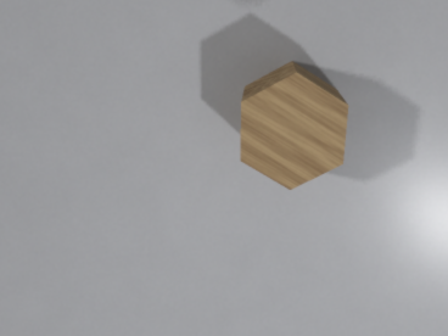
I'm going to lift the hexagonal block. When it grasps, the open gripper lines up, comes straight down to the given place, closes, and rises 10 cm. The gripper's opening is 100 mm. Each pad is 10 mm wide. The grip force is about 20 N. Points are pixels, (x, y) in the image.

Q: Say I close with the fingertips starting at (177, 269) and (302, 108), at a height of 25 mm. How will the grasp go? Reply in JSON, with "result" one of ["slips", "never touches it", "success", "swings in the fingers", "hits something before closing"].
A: {"result": "hits something before closing"}
